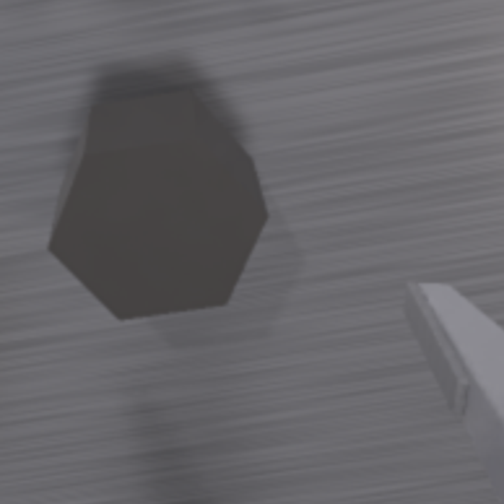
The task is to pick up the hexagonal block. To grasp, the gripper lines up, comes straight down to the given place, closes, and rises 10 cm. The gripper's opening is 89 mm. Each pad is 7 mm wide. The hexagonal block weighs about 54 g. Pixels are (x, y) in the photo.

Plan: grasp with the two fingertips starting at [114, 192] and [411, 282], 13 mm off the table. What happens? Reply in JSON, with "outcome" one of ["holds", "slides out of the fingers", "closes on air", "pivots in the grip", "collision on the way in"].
{"outcome": "collision on the way in"}
